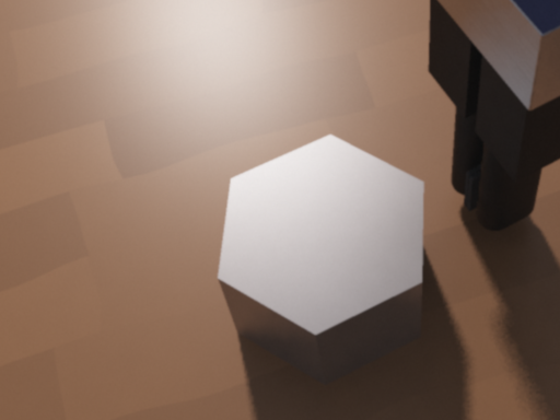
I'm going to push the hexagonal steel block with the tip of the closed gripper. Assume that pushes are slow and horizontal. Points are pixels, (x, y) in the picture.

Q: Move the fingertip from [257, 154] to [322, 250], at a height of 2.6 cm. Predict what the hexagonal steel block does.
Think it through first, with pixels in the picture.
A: In the picture, it goes mostly down.
The center of mass is at [327, 259]. Projected to the push's height, it's at [327, 254].
The push's line passes through the center of mass.
Pushing down, through the center of mass, slides it with almost no turn.
Answer: It slides along with almost no turn.
